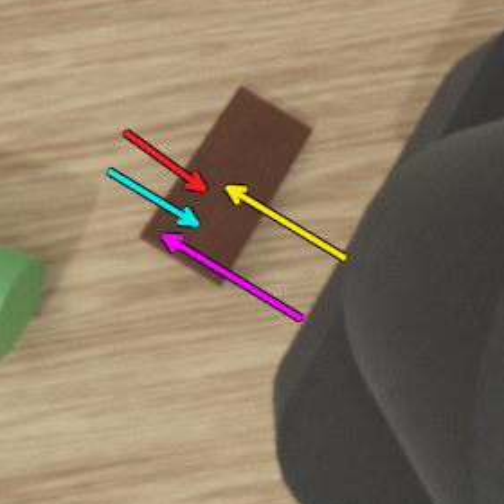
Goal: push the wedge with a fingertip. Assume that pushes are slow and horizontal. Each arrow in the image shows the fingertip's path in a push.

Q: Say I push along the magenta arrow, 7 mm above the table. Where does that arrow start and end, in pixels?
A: From [300, 318] to [164, 236]

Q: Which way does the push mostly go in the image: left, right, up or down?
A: left

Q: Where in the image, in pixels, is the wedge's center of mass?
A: [219, 200]

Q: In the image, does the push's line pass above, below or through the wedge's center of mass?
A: Below it

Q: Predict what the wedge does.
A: It slides, and turns clockwise by about 45° (seen from above).
